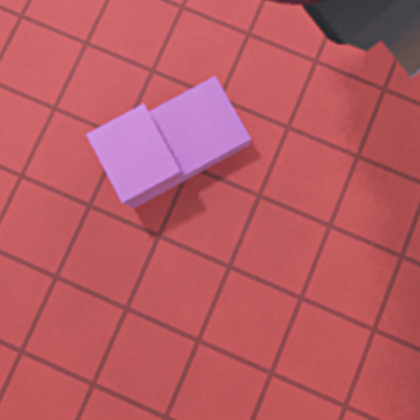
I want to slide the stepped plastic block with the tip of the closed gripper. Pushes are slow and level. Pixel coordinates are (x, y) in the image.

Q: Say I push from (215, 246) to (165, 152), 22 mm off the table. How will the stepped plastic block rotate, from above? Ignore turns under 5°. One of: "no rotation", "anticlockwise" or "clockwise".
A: no rotation
